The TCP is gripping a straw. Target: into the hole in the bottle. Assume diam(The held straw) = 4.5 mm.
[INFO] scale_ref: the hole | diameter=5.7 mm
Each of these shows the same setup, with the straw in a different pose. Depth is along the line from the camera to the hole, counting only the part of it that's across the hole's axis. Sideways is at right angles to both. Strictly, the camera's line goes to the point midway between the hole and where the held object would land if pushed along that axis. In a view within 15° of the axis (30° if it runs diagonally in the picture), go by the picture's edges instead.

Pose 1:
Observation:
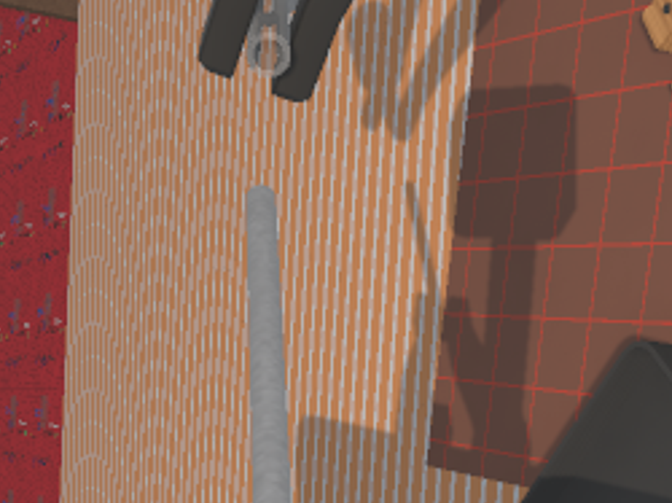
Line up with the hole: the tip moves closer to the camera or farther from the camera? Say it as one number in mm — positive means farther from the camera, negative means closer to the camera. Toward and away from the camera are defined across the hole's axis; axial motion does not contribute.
-1

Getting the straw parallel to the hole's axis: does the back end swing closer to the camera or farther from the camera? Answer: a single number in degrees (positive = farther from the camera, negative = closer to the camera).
-7

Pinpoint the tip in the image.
(260,198)

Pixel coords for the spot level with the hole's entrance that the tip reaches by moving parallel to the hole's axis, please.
(261,59)

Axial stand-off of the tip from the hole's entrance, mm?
63 mm

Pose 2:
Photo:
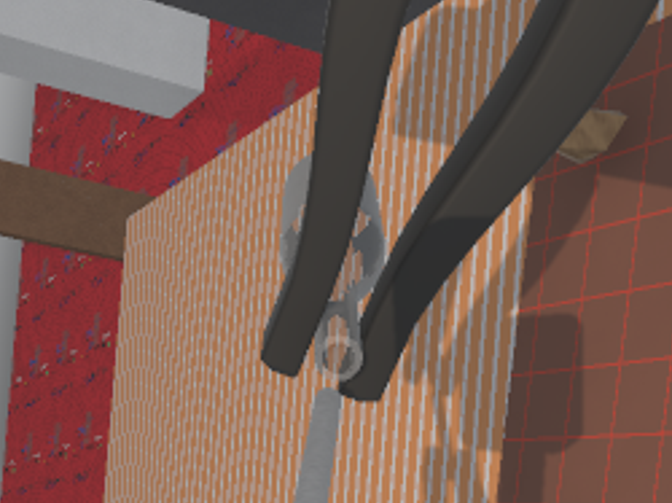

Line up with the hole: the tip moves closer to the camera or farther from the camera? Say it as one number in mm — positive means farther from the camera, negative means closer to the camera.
-2

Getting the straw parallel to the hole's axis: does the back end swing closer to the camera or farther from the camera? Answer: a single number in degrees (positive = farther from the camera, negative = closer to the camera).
6

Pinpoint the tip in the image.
(328,400)

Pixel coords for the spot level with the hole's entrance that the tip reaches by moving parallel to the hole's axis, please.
(327,370)

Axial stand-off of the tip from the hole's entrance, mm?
14 mm

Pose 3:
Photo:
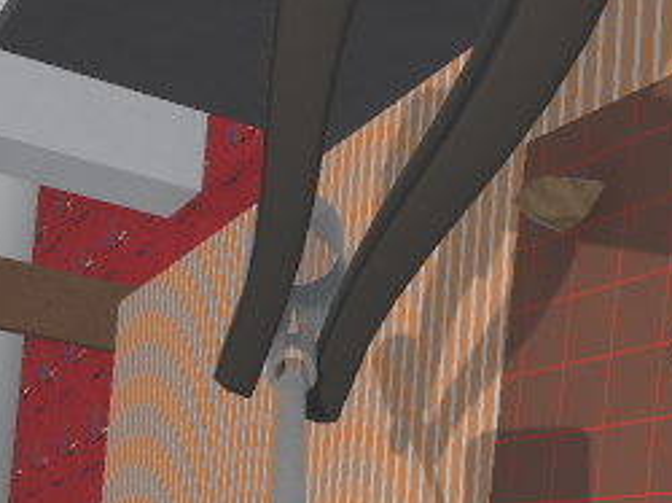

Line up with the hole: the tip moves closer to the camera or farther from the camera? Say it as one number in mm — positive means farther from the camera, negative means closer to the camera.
0

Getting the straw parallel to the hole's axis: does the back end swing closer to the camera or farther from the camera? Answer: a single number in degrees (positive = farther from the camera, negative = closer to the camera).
0

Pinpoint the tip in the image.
(291,384)

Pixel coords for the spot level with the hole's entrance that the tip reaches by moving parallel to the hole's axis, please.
(291,373)

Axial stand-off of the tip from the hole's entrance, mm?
6 mm

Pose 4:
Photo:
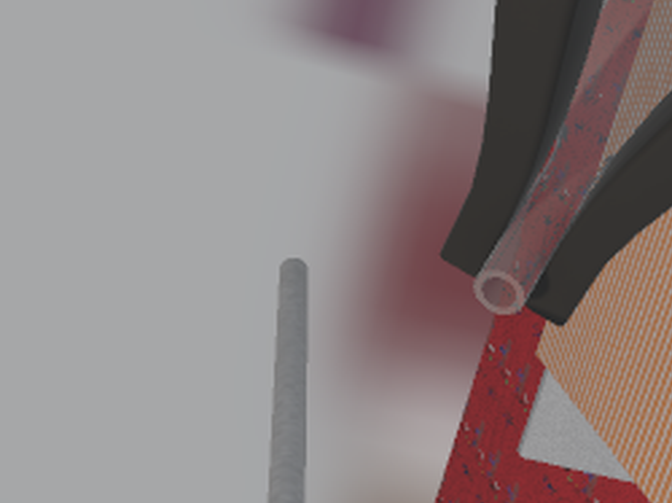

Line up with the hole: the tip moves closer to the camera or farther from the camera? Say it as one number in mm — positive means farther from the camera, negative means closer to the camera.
-13

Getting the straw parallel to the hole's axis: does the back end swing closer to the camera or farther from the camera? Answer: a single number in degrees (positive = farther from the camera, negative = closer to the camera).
26

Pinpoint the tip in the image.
(293,271)

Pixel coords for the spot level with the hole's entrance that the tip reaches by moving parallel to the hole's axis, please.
(317,239)

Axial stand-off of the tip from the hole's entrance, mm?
8 mm

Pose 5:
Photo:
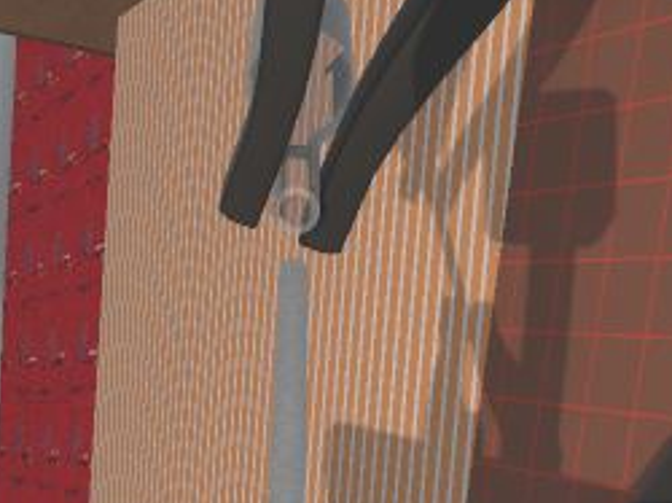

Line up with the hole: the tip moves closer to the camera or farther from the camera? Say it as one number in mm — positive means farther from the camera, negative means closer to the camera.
0

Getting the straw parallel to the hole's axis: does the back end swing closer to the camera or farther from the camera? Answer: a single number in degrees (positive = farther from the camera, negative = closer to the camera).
0

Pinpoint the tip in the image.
(293,271)

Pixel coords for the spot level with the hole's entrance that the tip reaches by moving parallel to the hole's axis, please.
(295,210)

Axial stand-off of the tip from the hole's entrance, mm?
24 mm

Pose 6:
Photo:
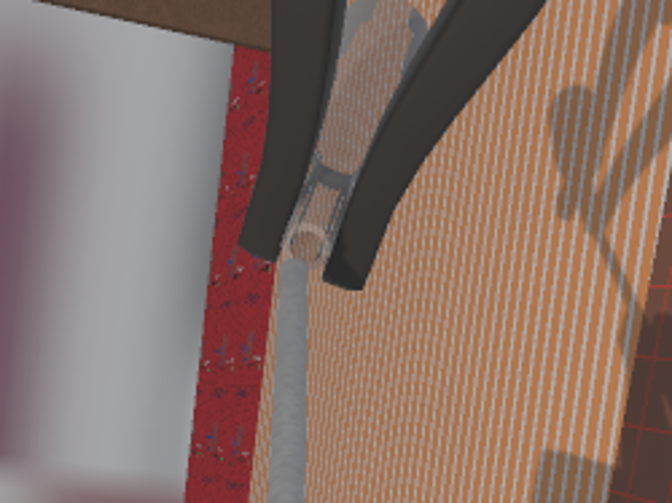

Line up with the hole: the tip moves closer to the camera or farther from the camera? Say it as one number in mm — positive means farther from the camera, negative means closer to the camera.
2

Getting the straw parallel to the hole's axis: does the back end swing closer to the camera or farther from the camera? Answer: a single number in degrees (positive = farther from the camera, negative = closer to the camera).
3

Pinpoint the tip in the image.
(293,271)

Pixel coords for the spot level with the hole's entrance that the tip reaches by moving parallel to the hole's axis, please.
(306,237)

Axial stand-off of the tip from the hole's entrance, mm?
13 mm

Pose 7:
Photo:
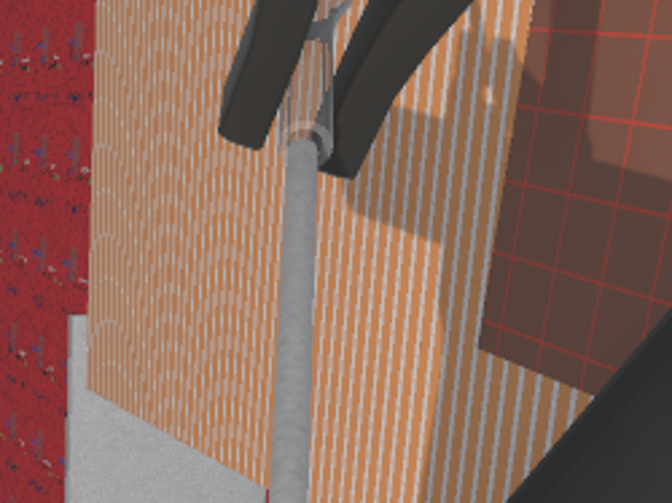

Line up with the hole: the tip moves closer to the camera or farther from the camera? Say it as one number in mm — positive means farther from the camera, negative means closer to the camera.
2

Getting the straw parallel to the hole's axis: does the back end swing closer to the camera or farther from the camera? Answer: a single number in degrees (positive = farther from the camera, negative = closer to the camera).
0

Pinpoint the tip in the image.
(302,152)

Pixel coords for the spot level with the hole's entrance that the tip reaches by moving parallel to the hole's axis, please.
(303,132)

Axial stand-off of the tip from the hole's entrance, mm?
5 mm

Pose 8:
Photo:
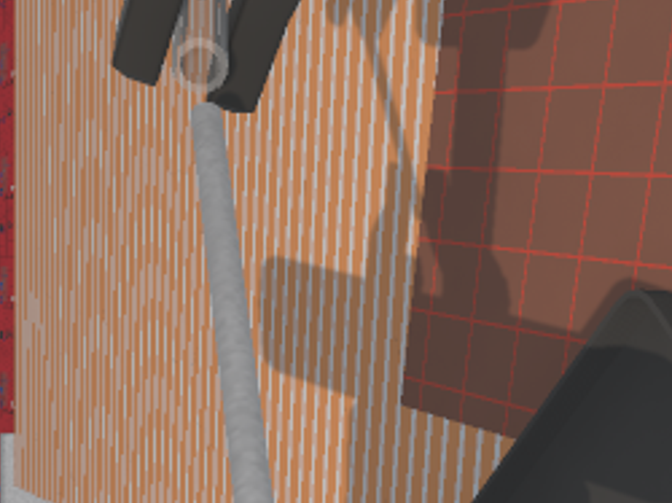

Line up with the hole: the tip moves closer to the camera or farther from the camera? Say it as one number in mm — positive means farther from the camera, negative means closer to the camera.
-2

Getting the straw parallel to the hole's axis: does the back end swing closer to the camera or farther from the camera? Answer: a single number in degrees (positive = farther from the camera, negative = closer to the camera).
-9

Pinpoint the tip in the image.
(206,115)

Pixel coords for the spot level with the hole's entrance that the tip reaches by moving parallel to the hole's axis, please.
(206,80)

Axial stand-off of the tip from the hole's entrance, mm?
11 mm
